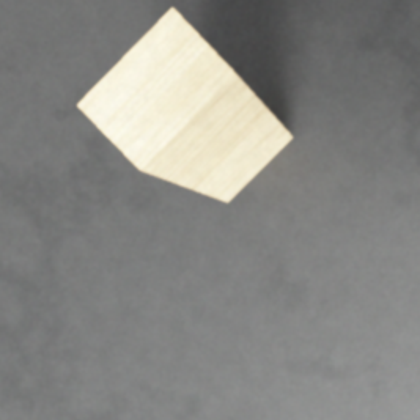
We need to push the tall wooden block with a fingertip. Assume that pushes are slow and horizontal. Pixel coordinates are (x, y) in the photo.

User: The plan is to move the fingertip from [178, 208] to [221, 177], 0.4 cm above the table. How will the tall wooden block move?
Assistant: It slides, and turns counterclockwise by about 15° (seen from above).
